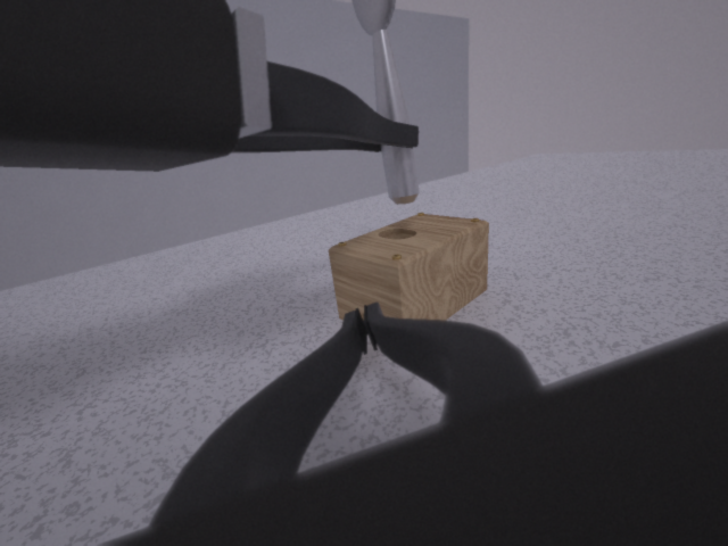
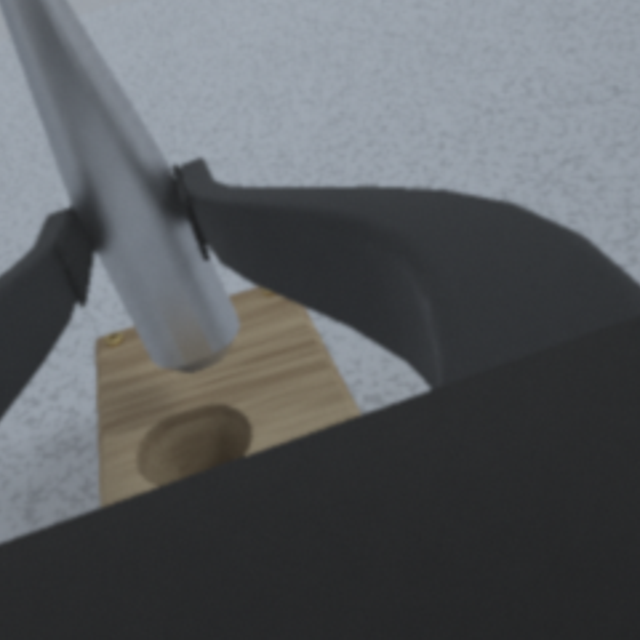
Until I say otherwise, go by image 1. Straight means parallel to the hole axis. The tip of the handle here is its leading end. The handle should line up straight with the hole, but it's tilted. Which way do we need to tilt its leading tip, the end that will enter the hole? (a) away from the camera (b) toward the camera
a
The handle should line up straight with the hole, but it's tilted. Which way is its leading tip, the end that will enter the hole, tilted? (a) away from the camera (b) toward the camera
b
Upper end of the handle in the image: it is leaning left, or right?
left
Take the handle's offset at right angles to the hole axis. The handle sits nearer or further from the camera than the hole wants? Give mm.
Nearer, 4.4 mm.
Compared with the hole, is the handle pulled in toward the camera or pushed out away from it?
Pulled in
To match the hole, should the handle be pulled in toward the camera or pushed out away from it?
Pushed out
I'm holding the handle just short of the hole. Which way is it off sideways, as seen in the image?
Right.
